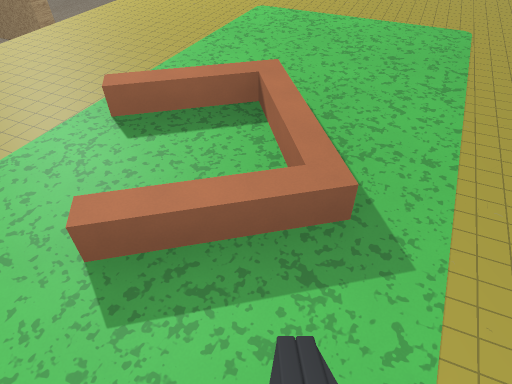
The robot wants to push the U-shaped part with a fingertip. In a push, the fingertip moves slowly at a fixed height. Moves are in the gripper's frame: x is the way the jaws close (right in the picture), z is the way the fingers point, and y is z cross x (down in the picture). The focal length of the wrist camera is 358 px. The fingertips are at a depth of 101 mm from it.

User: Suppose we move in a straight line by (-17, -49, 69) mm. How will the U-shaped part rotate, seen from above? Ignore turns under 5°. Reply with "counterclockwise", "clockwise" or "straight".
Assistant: straight

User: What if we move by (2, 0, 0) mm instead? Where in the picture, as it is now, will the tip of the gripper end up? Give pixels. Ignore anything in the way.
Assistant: (303, 347)

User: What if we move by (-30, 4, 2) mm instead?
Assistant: (191, 357)

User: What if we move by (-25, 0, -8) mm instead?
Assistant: (201, 362)
